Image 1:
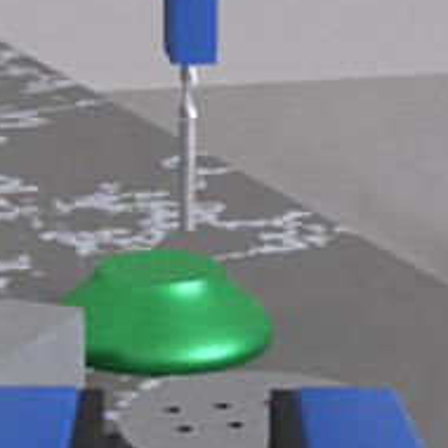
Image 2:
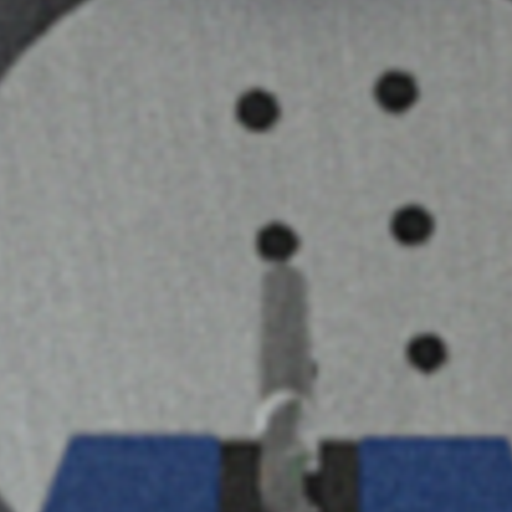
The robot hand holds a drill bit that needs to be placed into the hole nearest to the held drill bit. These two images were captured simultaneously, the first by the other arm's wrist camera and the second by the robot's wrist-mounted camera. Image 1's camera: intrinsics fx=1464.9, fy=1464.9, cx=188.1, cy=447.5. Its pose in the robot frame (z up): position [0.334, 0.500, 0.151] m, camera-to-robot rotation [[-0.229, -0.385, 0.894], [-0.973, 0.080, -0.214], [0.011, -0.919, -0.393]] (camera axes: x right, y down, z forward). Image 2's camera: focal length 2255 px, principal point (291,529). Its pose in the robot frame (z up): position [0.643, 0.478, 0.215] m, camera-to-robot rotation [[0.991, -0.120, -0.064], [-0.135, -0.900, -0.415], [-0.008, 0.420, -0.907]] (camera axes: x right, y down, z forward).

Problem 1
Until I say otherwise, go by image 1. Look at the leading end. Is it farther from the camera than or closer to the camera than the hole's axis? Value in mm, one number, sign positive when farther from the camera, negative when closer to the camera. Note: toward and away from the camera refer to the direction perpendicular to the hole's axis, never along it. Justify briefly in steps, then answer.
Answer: Image 1: leading end at (186,230), hole at (183,428)
Image 2: leading end at (283,287), hole at (258,111)
Let g be the gap along the axis, d the offset away from image 1's camera, and s the offset to the right in image 1
s ≈ 0.3 mm
In image 1 it looks 42.6 mm out along the axis: 0.92 g + 0.38 d = 42.6
In image 2 it looks 2.7 mm across the axis (right is positive): 1.0 d - 0.01 s = 2.7
Solving: g = 45.2 mm, d = 2.7 mm
So: 2.7
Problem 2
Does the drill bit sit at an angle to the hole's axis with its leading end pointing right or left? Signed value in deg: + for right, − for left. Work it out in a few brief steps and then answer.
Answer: Leading end at (186,230)
30 mm back along its center line: (187,89)
If it were straight, that would be at (188,89)
The difference has a component of 0.4 px left
At about 4.82 px/mm, that's 0.4 / 4.82 = 0.1 mm
Its back end leans asin(0.1 / 30) = 0° that way
So: 0
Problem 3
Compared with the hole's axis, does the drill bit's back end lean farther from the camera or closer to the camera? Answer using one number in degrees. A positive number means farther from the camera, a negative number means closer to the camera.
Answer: 1
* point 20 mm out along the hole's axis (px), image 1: (184,344)
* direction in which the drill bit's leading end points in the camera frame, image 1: [-0.01, 0.93, 0.38]
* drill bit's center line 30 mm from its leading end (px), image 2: (287,461)
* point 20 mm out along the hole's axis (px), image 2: (252,176)
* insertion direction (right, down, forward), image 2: [0.01, -0.42, 0.91]
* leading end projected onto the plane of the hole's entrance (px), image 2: (289,117)
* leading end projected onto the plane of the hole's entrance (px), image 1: (184,424)
